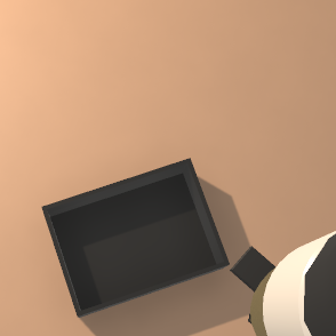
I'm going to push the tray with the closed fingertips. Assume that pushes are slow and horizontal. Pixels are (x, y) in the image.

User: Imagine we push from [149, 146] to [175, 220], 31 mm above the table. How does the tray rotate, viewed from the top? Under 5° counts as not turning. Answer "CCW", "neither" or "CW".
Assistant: CW
